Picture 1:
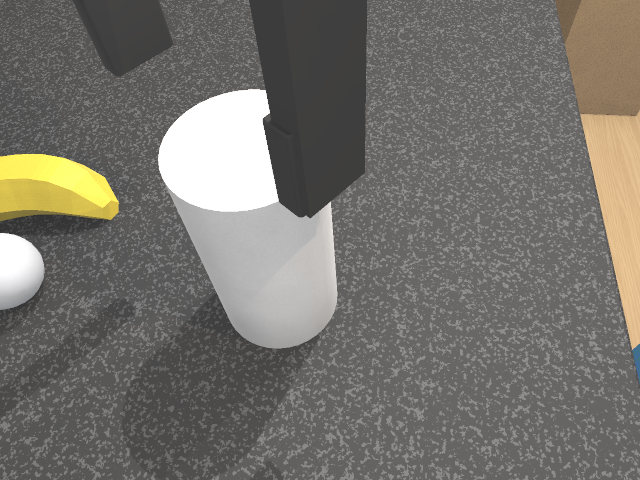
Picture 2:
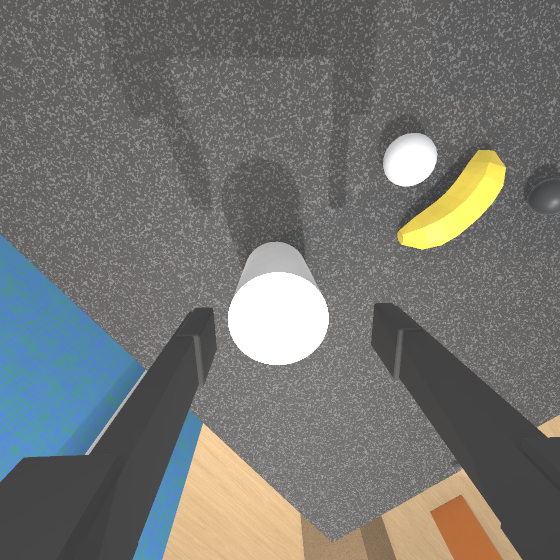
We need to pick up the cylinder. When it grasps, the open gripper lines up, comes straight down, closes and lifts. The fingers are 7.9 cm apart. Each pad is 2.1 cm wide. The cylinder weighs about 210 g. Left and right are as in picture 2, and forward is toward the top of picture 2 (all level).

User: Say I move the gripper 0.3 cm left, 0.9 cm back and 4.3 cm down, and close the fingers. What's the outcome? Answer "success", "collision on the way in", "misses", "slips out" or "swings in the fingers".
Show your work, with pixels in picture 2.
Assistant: Open fingertips: (223, 313) and (343, 309)
Their height above the table: 6.7 cm
Way in: clear.
The fingers overlap it by 3.4 cm from their tips.
Width at the pads: 5.3 cm
Once gripped, the pads press on it head-on.
Weight: about 210 g
Center of mass: (276, 290), 0.9 cm horizontally from the middle of where it's gripped
The pads can hold that.
Answer: success

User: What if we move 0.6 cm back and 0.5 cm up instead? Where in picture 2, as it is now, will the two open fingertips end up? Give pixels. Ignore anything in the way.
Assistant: (214, 344) and (374, 339)

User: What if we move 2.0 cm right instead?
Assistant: (255, 328) and (411, 324)

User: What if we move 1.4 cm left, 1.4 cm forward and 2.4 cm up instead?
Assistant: (167, 326) and (360, 320)

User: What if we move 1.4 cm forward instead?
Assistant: (213, 303) and (374, 299)
